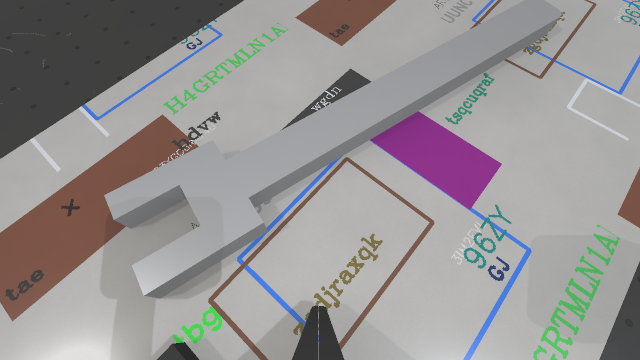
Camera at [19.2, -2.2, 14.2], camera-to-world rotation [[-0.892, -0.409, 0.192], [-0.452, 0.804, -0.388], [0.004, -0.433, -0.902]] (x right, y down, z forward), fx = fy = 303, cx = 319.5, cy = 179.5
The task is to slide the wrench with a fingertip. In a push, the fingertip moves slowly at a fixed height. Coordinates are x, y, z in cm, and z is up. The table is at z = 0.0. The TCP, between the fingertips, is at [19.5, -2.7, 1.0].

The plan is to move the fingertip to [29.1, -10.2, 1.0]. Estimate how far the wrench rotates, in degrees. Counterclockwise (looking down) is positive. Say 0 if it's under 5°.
-24

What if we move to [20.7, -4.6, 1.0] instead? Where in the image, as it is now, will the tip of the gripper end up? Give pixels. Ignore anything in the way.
[314, 252]

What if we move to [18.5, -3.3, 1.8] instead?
[348, 304]

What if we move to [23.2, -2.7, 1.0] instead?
[240, 266]

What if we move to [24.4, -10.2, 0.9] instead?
[300, 126]

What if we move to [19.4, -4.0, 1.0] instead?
[334, 279]

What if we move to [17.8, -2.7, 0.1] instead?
[354, 330]
